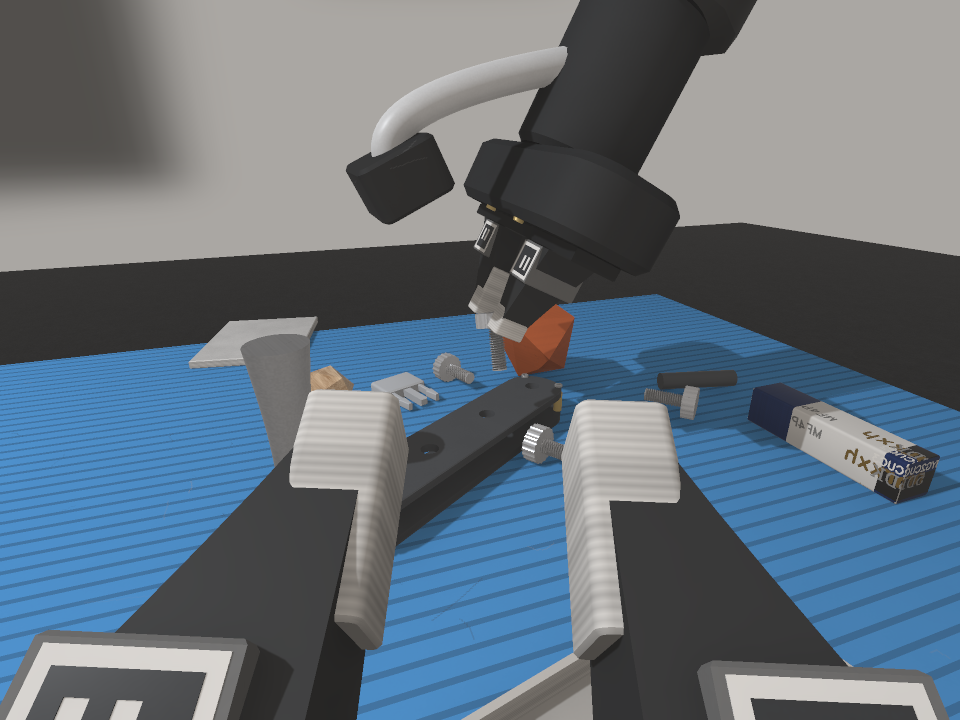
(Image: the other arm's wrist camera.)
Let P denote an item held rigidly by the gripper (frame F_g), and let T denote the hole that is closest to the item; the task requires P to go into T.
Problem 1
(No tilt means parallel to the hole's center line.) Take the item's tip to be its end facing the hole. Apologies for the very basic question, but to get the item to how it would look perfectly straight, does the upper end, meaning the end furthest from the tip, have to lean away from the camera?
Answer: No

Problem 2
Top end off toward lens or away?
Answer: away

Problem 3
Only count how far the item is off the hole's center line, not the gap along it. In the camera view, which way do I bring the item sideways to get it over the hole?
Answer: To the left

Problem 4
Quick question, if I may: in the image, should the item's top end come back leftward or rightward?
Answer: It should come back 6° rightward.

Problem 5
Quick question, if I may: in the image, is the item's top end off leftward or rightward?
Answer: It is off 6° leftward.

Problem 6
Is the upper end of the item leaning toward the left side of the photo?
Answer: Yes
